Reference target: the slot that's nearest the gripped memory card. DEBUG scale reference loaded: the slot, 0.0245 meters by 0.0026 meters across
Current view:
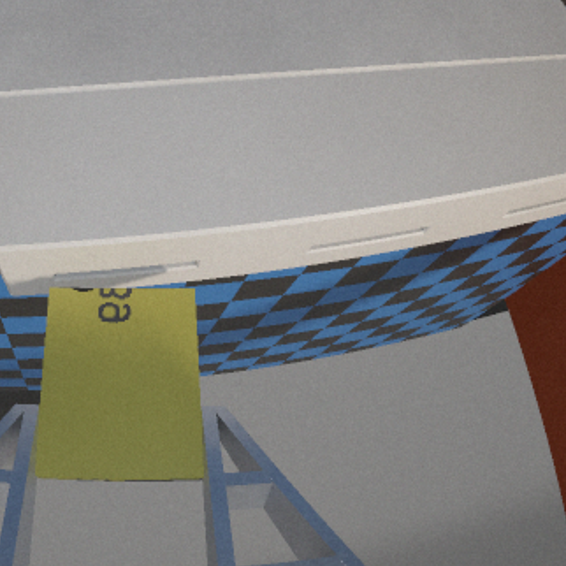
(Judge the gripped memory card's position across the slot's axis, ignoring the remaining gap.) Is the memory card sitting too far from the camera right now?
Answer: No
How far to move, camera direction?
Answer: 1 mm away from the camera.
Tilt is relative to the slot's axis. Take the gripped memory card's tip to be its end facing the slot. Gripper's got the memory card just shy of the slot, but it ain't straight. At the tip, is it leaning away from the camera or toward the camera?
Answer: Away
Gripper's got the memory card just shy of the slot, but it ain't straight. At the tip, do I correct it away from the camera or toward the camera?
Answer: Toward
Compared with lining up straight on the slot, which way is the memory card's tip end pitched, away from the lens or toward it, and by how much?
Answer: Away from the lens, 8°
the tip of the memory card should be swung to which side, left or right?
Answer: left
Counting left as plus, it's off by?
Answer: 1 mm
